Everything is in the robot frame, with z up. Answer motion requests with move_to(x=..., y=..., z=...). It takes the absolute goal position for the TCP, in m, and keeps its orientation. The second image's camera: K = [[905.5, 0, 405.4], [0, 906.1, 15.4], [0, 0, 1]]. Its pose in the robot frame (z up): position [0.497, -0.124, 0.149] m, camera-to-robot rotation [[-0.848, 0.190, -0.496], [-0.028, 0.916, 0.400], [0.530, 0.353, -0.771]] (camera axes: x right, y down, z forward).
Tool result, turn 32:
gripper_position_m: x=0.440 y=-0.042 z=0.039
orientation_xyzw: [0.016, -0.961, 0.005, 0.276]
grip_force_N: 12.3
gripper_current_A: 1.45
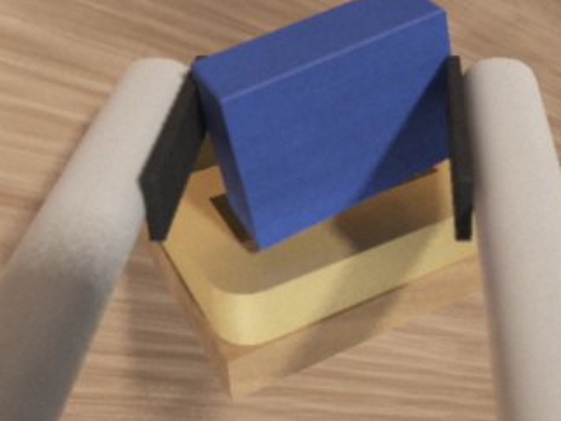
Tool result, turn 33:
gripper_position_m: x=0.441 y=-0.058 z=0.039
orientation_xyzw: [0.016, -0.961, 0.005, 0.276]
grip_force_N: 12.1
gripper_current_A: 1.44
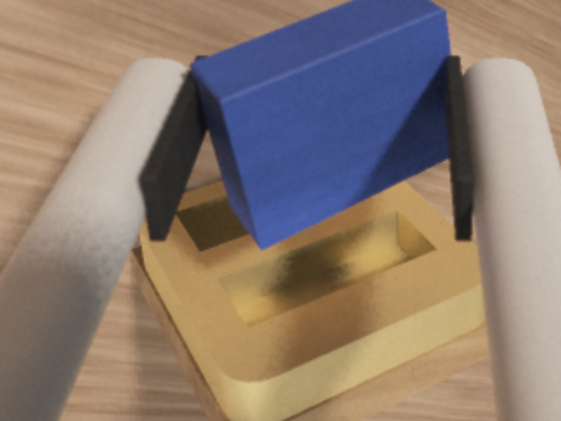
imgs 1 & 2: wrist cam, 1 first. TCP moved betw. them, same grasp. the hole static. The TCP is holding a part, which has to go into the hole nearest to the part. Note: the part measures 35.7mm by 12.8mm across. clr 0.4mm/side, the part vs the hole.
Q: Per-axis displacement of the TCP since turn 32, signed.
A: x=0.001 y=-0.016 z=0.000
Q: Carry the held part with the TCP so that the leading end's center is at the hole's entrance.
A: move_to(x=0.441, y=-0.036, z=0.031)
